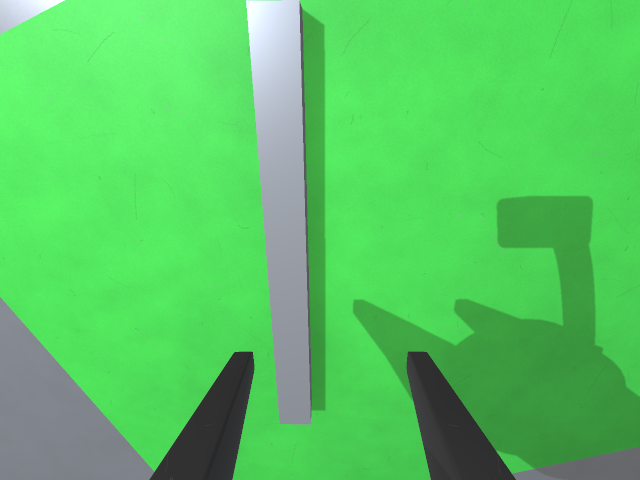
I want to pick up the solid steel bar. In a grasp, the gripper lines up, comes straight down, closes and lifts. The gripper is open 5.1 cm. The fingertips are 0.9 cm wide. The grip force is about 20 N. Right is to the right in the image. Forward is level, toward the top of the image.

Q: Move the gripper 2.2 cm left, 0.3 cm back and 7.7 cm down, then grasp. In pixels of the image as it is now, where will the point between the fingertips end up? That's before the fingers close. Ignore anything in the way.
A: (287, 259)

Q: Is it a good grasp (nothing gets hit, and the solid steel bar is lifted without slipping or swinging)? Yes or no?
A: Yes
